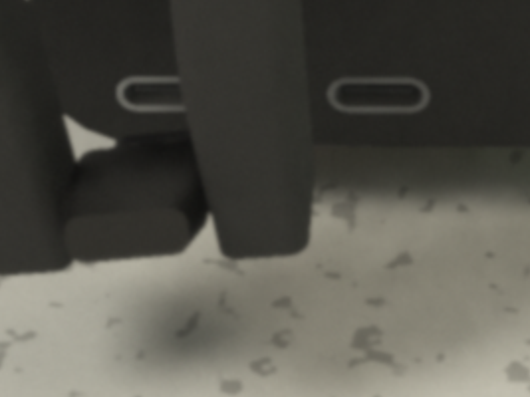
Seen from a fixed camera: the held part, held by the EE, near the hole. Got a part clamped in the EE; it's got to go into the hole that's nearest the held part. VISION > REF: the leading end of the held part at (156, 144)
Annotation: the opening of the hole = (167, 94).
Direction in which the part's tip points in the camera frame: [0.03, -0.44, 0.90]
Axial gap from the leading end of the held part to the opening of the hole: 11.6 mm
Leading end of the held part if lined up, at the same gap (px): (157, 170)
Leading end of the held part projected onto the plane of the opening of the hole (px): (166, 67)
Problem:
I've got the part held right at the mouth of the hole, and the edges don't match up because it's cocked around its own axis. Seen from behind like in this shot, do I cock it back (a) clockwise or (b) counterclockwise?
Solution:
a
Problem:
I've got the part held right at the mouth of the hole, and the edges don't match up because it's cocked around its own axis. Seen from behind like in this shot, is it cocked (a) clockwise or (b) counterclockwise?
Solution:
b
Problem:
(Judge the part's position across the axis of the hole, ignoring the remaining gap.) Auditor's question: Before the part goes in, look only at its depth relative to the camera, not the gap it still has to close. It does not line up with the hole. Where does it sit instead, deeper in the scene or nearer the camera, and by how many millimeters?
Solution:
Nearer the camera, 3.4 mm
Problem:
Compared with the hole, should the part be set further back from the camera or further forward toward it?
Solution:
Further back
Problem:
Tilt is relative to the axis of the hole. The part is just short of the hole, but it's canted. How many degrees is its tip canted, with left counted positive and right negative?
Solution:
-4°
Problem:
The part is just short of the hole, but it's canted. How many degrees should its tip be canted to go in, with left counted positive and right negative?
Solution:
+4°
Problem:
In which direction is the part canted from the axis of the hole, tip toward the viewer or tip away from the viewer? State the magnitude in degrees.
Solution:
Away, 20°
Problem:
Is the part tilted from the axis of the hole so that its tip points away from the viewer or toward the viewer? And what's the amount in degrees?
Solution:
Away, 20°
